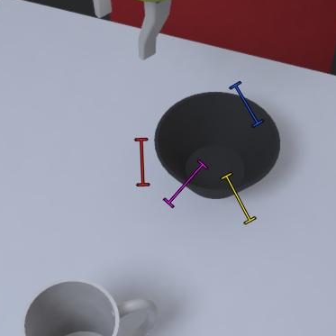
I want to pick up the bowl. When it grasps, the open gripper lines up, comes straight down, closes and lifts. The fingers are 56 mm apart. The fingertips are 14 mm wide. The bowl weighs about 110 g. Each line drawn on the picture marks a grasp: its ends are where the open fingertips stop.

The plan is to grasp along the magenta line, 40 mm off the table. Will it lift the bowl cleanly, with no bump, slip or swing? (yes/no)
no
